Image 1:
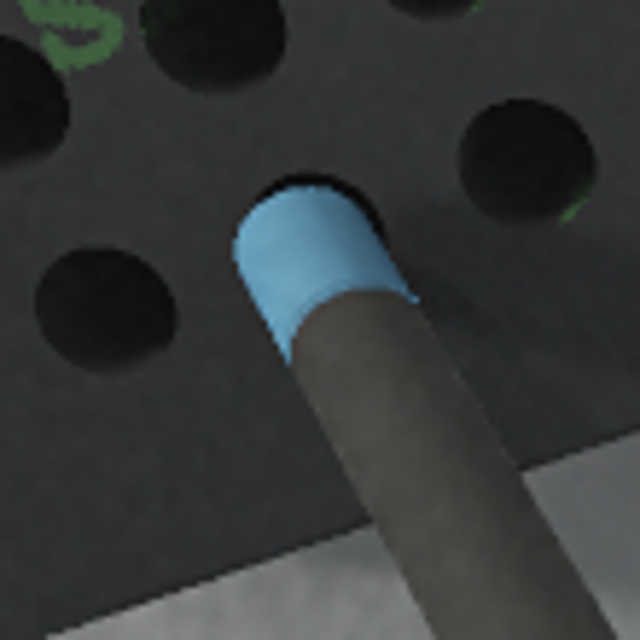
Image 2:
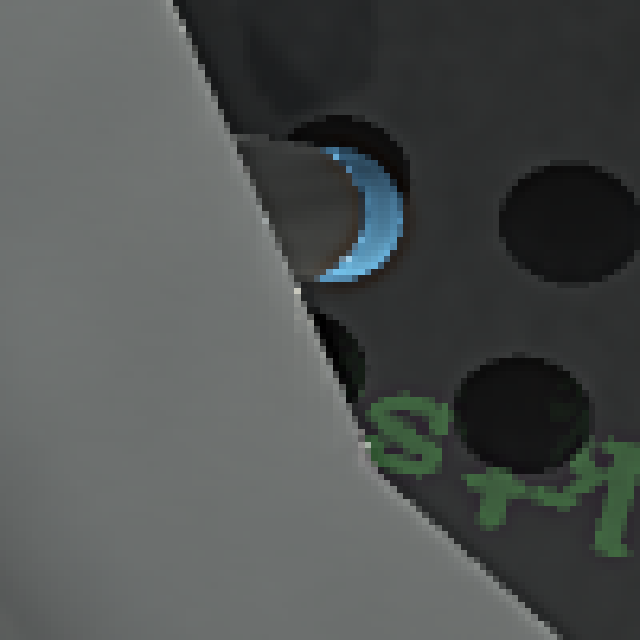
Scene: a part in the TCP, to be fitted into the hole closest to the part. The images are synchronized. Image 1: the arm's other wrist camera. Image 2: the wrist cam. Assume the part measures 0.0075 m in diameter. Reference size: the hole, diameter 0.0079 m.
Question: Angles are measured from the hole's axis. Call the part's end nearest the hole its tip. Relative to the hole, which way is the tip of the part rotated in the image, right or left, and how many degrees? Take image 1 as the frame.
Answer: Left, 24 degrees

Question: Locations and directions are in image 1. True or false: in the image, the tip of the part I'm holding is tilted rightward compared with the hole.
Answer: False

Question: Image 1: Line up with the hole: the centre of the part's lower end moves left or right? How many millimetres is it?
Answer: right, 0.4 mm

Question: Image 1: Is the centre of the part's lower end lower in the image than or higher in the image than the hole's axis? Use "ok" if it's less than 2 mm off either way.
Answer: ok

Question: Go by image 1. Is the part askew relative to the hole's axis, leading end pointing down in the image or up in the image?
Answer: up
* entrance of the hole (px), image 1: (316, 238)
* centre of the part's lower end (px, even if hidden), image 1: (298, 236)
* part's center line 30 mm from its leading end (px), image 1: (471, 542)
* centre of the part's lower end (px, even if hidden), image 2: (338, 214)
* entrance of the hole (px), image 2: (340, 176)
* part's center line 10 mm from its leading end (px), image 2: (300, 211)
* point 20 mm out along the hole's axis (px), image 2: (342, 346)
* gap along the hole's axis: 2.8 mm
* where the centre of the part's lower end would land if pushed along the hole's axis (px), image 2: (338, 191)
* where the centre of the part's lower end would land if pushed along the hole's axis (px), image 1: (307, 223)
